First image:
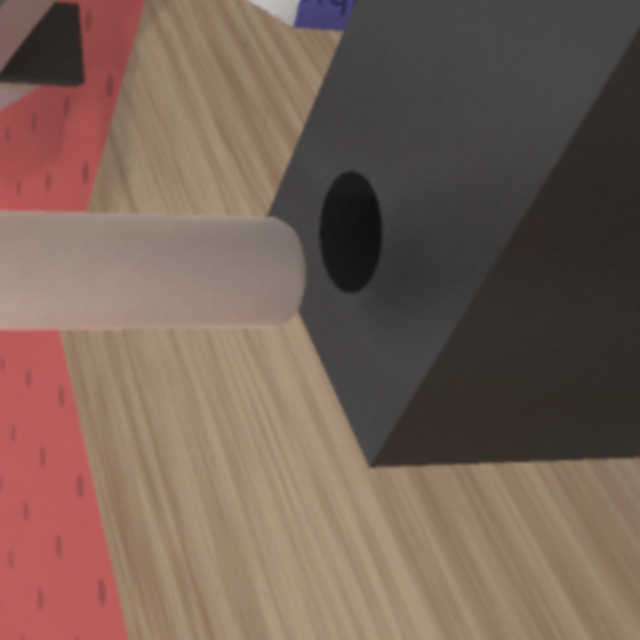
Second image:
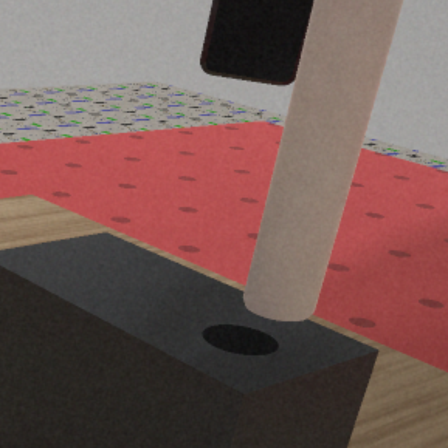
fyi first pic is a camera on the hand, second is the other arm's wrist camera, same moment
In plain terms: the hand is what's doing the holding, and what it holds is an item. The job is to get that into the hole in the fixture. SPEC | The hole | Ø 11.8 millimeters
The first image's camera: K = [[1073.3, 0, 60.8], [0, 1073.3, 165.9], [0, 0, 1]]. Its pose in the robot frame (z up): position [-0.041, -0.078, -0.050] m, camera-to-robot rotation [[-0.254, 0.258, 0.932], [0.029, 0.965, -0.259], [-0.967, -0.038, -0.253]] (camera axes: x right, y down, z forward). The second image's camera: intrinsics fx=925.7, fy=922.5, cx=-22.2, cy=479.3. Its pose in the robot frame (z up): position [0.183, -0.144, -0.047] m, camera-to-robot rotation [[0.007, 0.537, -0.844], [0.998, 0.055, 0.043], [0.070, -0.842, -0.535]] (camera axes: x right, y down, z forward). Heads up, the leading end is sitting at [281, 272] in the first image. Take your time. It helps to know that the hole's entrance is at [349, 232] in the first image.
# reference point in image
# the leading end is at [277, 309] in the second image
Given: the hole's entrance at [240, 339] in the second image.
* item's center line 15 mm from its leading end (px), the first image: [133, 271]
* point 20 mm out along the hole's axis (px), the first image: [153, 227]
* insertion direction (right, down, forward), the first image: [0.97, 0.04, 0.25]
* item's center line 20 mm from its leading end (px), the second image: [312, 174]
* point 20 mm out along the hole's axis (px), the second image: [270, 212]
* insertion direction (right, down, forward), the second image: [-0.07, 0.84, 0.53]
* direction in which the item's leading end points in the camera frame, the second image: [-0.07, 0.84, 0.53]
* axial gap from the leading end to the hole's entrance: 6.3 mm
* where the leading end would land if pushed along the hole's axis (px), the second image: [267, 347]
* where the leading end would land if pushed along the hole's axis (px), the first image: [340, 273]
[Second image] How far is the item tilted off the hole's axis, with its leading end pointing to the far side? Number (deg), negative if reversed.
0
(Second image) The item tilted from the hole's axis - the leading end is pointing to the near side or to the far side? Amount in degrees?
0 degrees
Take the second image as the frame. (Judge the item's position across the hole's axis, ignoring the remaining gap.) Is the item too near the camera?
Yes
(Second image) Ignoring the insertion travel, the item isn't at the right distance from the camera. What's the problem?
It's too close to the camera.
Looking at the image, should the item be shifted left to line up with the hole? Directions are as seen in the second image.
Yes
